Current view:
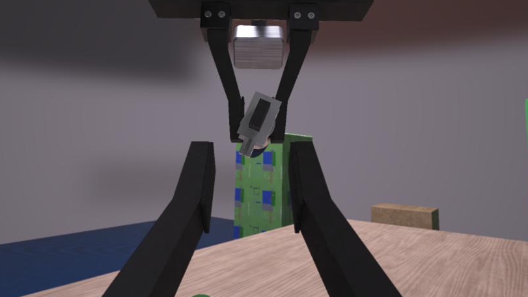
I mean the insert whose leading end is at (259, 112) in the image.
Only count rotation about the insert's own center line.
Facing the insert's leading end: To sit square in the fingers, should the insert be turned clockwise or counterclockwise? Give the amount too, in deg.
22° counterclockwise
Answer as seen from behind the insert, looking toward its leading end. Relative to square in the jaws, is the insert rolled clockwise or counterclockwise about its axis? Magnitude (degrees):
22° counterclockwise
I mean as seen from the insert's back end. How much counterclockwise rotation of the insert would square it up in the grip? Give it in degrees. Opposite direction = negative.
-22
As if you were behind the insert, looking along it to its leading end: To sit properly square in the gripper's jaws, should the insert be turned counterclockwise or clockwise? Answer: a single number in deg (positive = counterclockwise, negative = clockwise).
-22
